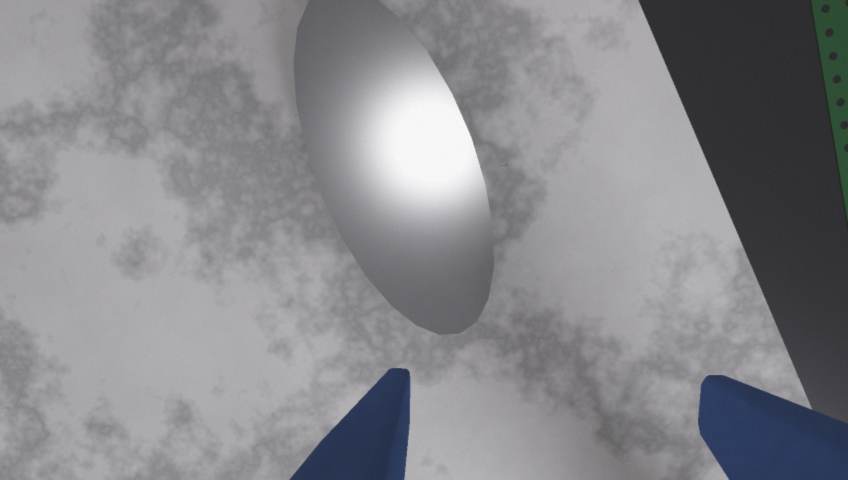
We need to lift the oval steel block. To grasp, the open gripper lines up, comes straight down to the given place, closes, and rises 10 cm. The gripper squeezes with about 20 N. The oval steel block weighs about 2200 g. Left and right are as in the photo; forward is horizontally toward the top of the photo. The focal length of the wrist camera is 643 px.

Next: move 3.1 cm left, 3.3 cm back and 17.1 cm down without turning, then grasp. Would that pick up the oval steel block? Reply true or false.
false
